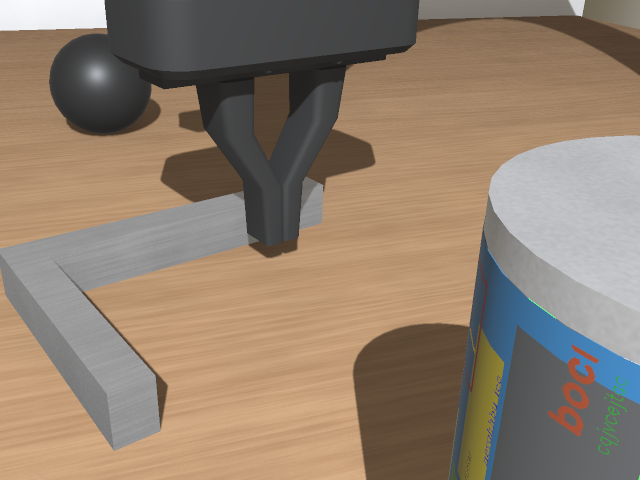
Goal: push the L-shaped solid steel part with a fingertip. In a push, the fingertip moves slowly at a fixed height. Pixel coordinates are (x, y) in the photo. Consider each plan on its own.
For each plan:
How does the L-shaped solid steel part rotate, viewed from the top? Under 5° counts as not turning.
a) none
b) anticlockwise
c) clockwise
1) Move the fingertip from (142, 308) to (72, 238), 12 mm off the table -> c
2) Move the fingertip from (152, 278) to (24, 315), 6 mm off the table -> a
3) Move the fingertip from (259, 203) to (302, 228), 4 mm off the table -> c
